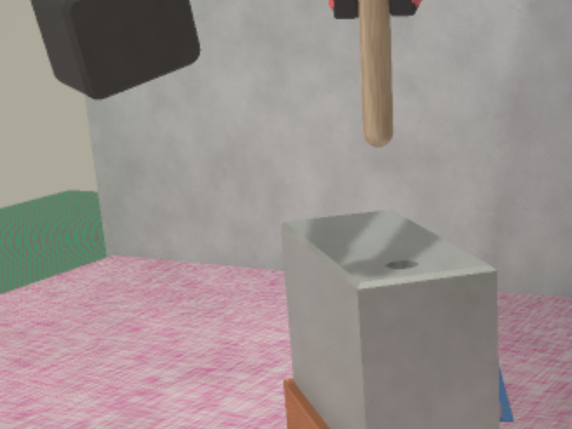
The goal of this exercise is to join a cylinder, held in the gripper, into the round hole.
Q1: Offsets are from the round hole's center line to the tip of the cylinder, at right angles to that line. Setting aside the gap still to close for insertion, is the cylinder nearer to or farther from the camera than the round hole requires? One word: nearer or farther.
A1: farther
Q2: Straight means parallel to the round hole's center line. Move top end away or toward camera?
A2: toward
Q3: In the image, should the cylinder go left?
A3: No
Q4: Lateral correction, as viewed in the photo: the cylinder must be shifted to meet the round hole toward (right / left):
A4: Right
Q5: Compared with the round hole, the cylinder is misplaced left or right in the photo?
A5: Left
